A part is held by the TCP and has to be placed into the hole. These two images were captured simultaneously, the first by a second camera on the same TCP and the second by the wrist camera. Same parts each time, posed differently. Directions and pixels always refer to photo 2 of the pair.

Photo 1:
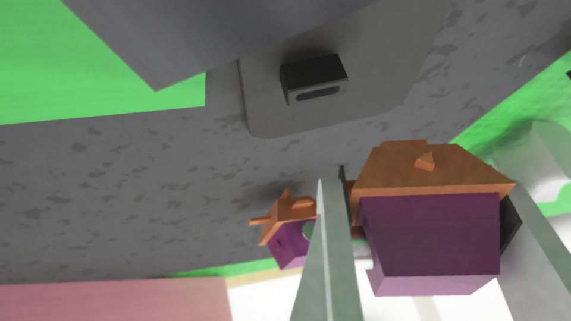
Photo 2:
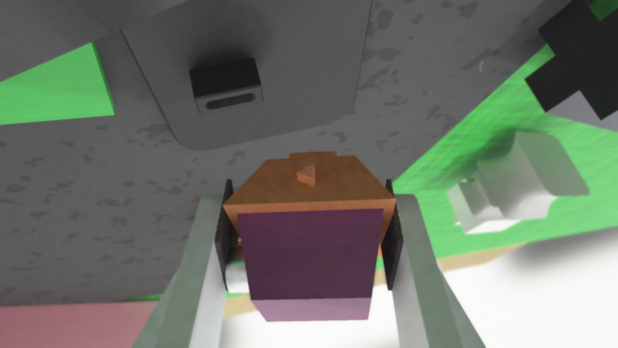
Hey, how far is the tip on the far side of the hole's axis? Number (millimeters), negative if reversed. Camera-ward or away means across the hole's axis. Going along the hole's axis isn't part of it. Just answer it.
0

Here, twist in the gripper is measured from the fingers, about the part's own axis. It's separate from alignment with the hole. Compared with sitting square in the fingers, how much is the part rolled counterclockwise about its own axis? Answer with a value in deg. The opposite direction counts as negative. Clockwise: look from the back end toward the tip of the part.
5

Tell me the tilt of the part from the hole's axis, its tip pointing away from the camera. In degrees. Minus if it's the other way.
6
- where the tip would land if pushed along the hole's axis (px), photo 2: [291, 85]

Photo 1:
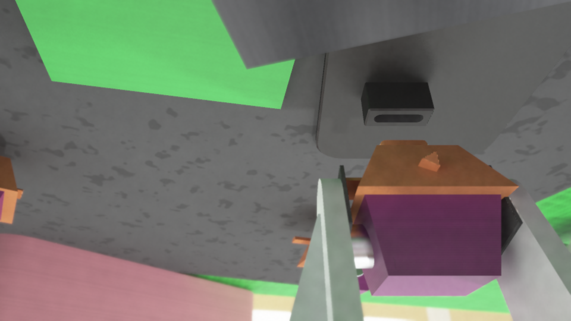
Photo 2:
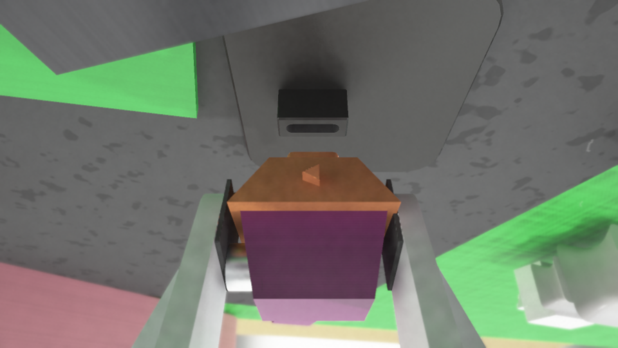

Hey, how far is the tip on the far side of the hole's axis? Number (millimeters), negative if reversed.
0

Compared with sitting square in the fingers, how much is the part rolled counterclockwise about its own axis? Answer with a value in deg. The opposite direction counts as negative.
0

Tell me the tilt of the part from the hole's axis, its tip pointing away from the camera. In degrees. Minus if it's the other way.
0
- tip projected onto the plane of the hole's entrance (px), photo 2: [312, 128]

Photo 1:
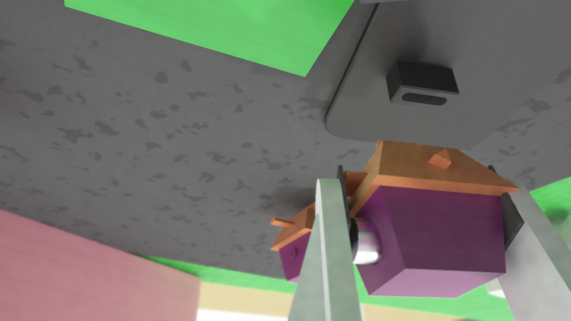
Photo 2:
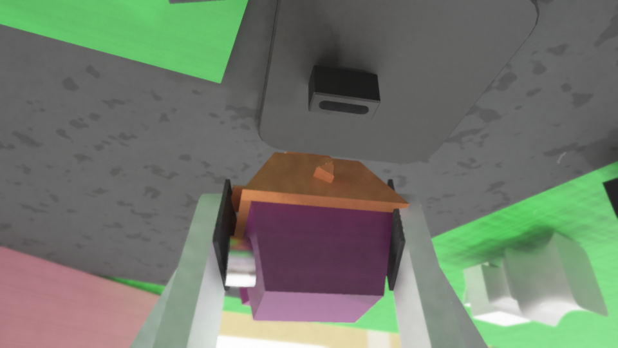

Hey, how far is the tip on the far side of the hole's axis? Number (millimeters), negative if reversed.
1

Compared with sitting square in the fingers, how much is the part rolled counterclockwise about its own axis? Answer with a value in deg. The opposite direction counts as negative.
-13

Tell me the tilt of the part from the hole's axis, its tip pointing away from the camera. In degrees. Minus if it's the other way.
3
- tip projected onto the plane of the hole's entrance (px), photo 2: [307, 110]
